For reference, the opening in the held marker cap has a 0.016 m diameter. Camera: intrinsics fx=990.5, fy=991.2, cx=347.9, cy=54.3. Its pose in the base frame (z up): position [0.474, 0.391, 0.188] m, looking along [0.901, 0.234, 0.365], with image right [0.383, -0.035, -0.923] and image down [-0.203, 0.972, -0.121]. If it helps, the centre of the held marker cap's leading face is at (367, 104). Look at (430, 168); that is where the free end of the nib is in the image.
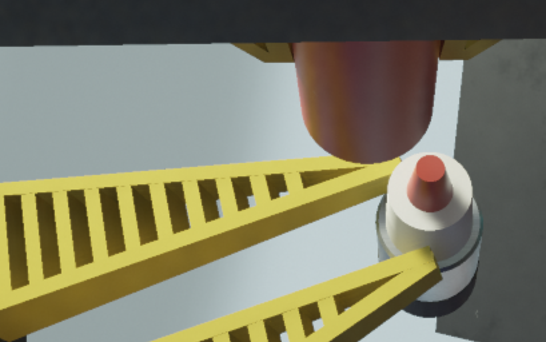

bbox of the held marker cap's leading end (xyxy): [301, 48, 432, 164]
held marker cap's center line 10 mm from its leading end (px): (366, 70)
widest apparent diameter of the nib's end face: 29 px
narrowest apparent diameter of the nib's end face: 27 px
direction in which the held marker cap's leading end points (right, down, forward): [0.02, 0.51, 0.86]
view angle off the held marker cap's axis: 28°
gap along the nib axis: 15.7 mm
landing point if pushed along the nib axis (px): (371, 150)
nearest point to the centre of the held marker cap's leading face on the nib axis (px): (431, 123)
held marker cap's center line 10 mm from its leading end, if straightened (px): (363, 71)
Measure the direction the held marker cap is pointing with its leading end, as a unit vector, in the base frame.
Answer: [0.68, 0.69, 0.23]
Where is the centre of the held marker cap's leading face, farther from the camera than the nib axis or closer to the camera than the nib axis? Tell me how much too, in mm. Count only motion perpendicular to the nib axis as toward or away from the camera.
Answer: 3.4 mm farther
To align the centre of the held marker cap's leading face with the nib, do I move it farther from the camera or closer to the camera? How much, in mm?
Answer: 3.4 mm closer
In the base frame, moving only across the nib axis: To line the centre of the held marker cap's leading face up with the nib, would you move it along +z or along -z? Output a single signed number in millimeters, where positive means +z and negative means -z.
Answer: -9.6
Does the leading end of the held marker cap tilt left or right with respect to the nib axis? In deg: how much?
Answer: 2° left
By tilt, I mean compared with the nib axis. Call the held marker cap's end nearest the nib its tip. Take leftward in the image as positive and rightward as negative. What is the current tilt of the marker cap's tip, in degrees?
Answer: 2°
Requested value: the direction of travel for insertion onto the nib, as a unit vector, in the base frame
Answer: [0.70, 0.69, 0.19]
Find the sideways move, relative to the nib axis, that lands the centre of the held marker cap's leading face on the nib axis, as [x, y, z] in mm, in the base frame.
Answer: [1.0, 1.7, -9.6]
